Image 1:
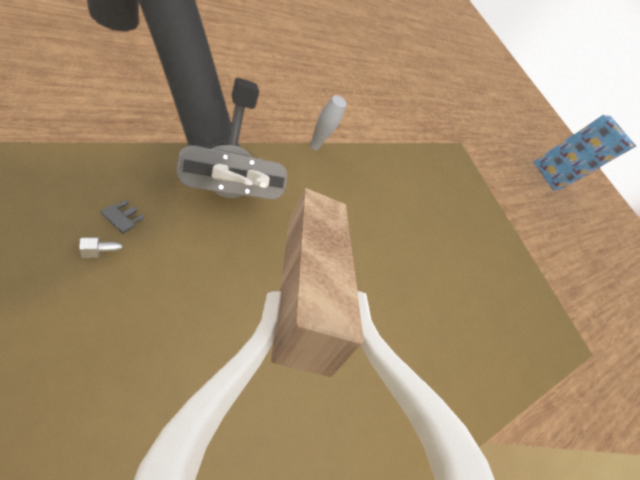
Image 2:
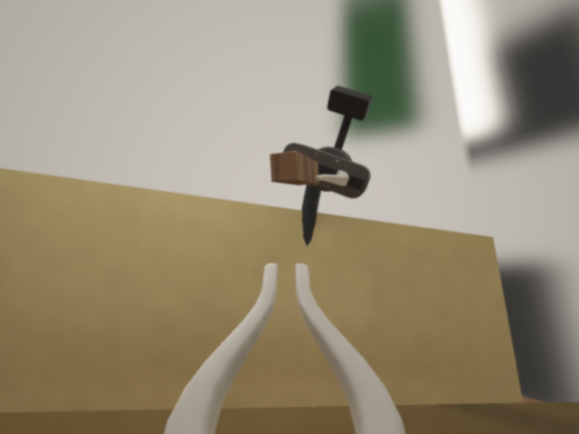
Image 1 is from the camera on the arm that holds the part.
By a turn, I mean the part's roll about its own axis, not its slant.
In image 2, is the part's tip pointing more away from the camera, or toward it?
Toward
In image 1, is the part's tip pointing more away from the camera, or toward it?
Away
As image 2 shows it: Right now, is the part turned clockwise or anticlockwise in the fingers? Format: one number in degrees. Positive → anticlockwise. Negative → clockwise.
24
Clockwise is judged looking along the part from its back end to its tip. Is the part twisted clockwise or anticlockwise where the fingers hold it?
Clockwise
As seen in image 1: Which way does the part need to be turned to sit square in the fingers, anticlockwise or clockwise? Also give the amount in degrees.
Anticlockwise, 24°
